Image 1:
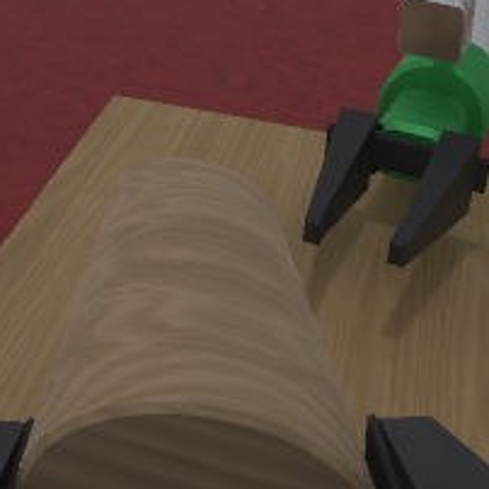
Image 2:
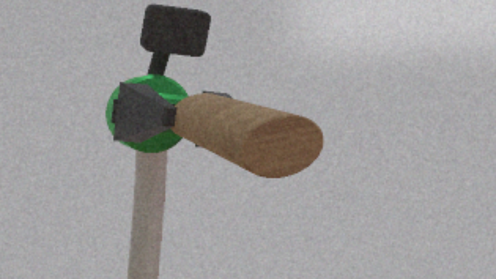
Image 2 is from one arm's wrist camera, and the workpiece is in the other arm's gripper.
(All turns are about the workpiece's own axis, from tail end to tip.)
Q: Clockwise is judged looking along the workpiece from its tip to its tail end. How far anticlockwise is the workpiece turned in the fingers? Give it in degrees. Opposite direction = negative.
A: +19.0
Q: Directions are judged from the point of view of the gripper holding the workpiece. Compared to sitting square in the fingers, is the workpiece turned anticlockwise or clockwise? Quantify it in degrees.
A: Clockwise, 19.0°
